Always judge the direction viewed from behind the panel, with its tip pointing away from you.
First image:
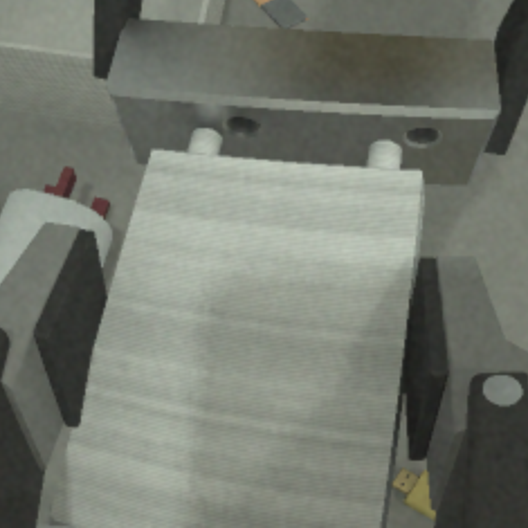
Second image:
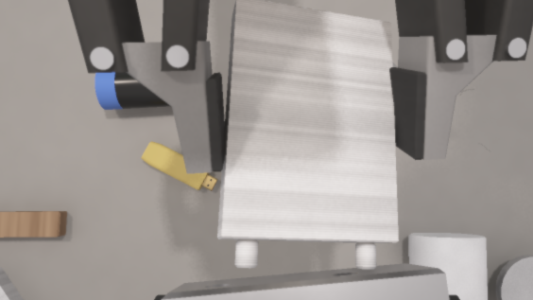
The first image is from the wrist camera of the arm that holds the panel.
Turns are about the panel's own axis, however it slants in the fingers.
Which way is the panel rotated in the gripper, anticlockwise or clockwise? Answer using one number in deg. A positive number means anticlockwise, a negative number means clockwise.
10
